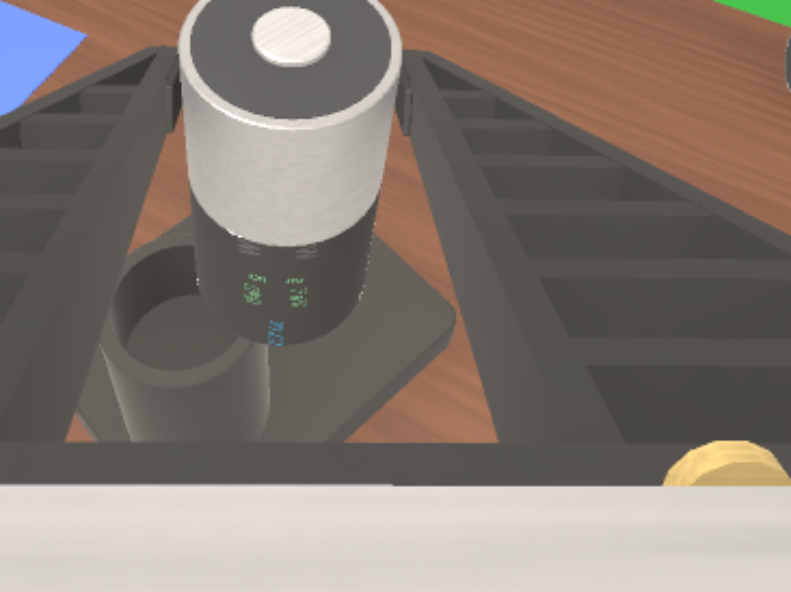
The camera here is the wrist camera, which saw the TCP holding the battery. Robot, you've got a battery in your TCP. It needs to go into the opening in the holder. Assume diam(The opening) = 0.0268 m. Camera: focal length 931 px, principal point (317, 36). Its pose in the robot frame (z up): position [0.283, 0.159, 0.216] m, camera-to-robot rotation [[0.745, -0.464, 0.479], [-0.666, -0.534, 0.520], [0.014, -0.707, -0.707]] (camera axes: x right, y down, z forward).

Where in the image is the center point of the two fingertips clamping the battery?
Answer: (289, 68)

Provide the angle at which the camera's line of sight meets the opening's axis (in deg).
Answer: 30°

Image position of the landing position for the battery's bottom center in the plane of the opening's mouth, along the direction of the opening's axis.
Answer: (284, 379)

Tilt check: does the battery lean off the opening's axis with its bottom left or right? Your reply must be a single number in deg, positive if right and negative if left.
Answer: -2

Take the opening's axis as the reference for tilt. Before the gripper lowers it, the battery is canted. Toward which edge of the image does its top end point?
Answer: Right

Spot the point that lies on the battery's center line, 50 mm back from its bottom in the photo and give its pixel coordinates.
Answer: (291, 40)

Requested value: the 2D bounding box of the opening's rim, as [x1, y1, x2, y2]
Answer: [111, 245, 249, 370]

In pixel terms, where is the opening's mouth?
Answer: (180, 304)

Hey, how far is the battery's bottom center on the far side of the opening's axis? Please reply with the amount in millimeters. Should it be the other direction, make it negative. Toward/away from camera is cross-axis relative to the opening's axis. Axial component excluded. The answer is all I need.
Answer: -18

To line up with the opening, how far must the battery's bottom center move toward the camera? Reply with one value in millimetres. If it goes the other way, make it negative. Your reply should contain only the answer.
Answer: -18

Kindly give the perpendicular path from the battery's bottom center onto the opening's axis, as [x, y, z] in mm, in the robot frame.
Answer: [-5.4, 24.7, 0.0]

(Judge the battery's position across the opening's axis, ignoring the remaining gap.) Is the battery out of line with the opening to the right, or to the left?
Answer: right

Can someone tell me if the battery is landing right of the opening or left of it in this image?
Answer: It's landing right of it.

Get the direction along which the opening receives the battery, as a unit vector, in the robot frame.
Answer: [0.00, 0.00, -1.00]

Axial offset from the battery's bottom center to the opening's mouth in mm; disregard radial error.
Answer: 39 mm

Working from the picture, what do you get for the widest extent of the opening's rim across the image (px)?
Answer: 141 px

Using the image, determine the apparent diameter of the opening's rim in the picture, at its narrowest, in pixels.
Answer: 122 px

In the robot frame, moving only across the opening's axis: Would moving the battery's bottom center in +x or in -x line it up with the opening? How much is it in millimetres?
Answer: -x, 5 mm

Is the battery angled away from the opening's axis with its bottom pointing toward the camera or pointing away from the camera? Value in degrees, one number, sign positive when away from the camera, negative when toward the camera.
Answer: 1

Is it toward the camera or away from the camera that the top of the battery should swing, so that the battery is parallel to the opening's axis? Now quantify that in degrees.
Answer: Away, 1°

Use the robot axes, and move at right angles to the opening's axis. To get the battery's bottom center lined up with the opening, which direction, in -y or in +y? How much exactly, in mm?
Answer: +y, 25 mm

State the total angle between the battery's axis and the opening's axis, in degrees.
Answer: 2°
